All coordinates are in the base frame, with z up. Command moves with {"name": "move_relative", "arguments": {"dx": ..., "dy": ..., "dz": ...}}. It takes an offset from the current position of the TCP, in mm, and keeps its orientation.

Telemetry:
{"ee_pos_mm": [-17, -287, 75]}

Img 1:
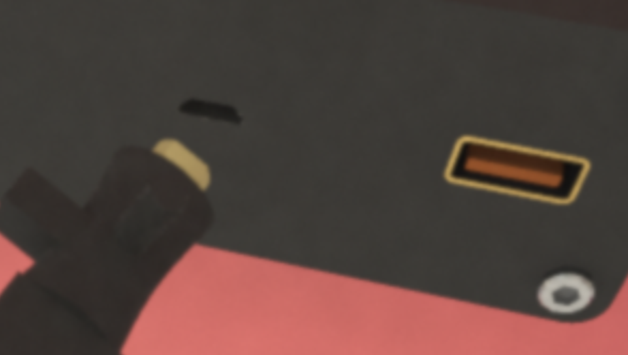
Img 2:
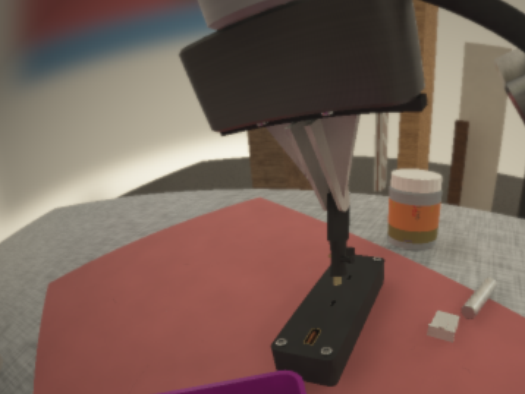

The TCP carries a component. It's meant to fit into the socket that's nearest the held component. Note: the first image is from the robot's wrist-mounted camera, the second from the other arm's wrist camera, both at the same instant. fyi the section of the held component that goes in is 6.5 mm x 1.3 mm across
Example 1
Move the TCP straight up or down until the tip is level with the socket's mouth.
{"name": "move_relative", "arguments": {"dx": 0, "dy": 0, "dz": -14}}
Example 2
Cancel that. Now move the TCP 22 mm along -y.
{"name": "move_relative", "arguments": {"dx": 0, "dy": -22, "dz": 0}}
